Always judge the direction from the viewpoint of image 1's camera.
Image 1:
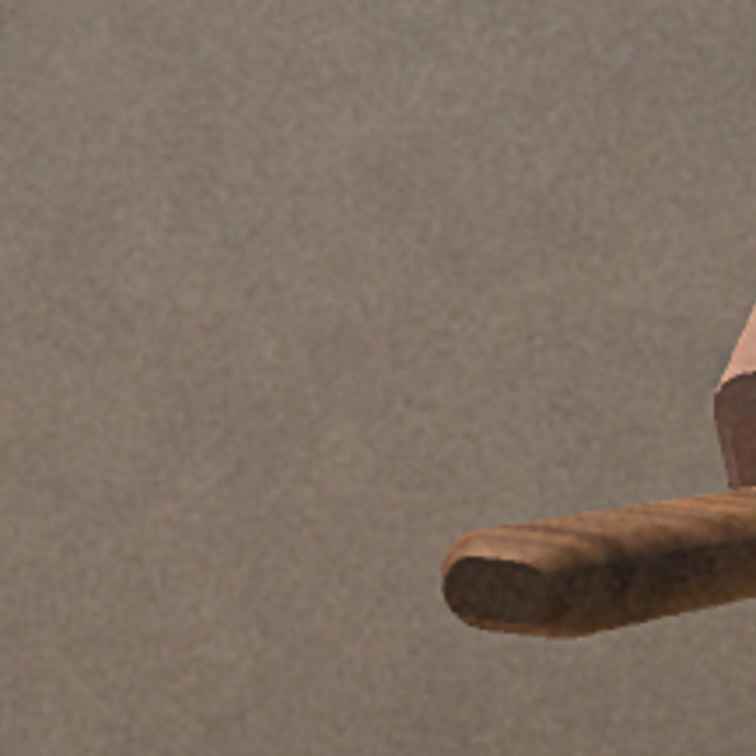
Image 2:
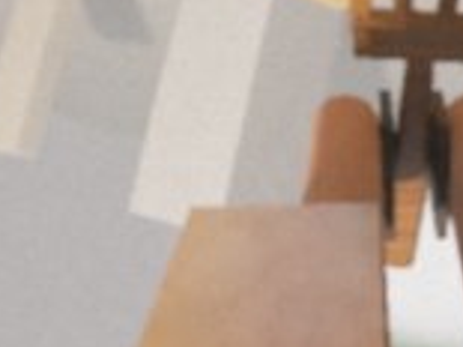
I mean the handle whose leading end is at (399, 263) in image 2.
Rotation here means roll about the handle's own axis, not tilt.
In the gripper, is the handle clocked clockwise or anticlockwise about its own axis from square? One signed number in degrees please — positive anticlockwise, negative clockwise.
5
